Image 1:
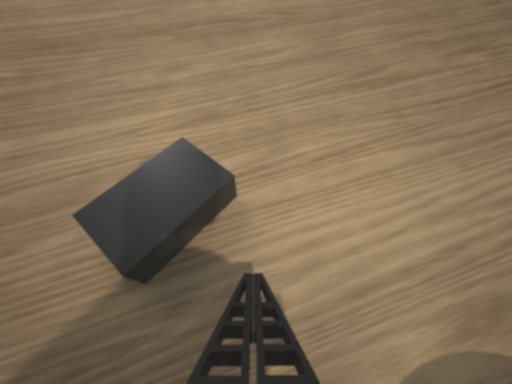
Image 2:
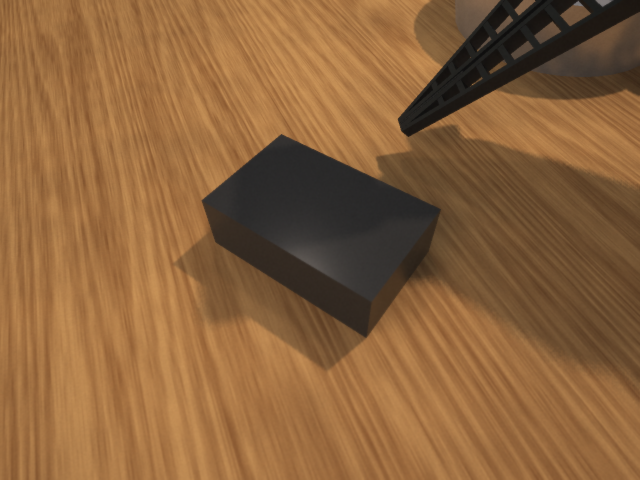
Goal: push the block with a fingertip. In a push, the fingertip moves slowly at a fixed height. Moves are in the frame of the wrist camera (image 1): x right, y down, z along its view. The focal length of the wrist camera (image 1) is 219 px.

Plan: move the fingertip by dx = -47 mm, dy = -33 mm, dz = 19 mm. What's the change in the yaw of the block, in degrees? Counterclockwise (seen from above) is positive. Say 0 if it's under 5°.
0

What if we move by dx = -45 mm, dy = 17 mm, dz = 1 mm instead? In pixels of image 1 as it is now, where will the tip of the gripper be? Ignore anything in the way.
(164, 309)
